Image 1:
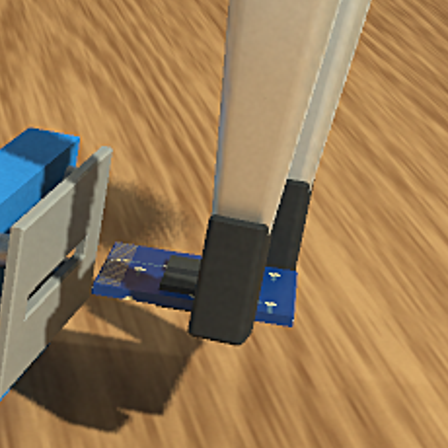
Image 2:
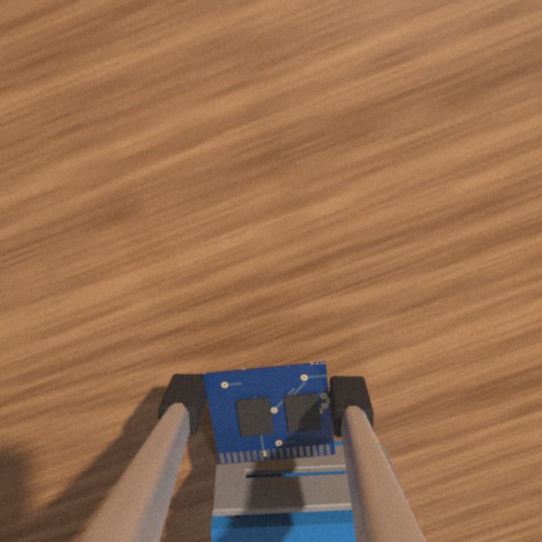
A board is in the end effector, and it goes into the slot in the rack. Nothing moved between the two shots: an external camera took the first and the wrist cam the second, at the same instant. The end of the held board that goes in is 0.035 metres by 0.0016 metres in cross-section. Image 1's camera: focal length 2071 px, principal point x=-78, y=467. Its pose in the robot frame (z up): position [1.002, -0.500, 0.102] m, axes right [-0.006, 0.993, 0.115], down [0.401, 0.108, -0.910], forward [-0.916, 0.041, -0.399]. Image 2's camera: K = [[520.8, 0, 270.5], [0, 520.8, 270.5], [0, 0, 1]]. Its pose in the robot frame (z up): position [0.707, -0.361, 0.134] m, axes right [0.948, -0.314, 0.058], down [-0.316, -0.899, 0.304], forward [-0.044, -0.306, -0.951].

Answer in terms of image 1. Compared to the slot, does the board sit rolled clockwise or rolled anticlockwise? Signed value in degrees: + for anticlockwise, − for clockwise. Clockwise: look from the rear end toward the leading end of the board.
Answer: -5
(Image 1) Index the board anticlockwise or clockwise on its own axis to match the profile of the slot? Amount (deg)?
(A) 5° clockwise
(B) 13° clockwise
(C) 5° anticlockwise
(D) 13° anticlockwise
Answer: C
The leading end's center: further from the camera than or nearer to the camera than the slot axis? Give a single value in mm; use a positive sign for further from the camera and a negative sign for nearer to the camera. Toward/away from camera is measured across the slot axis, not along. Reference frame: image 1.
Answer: +8.3
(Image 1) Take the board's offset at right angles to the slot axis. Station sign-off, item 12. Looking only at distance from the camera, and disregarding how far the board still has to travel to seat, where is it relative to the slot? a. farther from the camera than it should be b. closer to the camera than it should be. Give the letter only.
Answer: a
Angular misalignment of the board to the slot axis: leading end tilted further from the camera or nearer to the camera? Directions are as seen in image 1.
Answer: nearer
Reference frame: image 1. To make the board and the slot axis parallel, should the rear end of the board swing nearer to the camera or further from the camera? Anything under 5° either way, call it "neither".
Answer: nearer
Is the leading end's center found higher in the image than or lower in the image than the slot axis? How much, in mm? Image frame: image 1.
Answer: higher, 2.8 mm
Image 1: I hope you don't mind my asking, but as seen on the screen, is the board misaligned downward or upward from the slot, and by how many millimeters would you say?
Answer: Upward, 2.8 mm
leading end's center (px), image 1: x=103, y=266
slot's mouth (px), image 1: x=58, y=274
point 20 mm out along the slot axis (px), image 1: x=181, y=301
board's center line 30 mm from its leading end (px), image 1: x=289, y=297
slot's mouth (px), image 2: x=305, y=471
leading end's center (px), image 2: x=277, y=458
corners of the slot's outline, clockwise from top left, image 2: x=245, y=469, x=364, y=464, x=366, y=472, x=245, y=477
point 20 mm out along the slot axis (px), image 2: x=307, y=414
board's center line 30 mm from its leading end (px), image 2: x=264, y=370
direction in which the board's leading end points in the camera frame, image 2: [0.13, 0.94, 0.32]
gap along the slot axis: 5.2 mm
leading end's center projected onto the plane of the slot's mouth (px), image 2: x=277, y=472
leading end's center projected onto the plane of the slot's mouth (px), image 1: x=72, y=259
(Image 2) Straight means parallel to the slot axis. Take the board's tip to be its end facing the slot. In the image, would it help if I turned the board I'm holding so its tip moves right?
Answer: No
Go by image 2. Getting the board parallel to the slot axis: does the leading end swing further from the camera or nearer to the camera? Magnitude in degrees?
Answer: nearer, 1°
